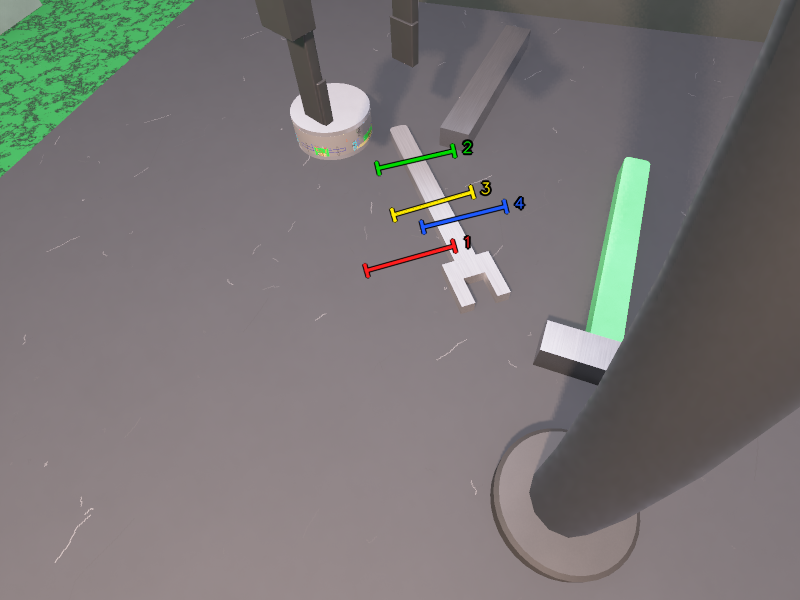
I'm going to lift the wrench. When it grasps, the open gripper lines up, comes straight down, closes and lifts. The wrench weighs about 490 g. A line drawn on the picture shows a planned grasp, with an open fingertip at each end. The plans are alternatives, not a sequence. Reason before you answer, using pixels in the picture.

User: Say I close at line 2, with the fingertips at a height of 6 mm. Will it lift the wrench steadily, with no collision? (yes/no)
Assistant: Open fingertips: [377, 168] and [453, 150]
Way in: a finger hits the steel bar at [458, 130].
Answer: no

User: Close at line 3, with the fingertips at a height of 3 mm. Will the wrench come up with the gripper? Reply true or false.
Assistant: Open fingertips: [393, 215] and [472, 192]
Way in: clear.
The fingers overlap it by 9 mm from their tips.
Width at the pads: 19 mm
Once gripped, the pads press on it head-on.
Weight: about 490 g
Center of mass: [439, 212], 16 mm horizontally from the middle of where it's gripped
The pads can hold that.
Answer: true

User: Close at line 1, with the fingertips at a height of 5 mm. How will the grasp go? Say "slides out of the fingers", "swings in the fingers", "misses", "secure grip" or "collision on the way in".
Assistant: Open fingertips: [366, 270] and [454, 246]
Way in: a finger hits the wrench at [451, 233].
Answer: collision on the way in
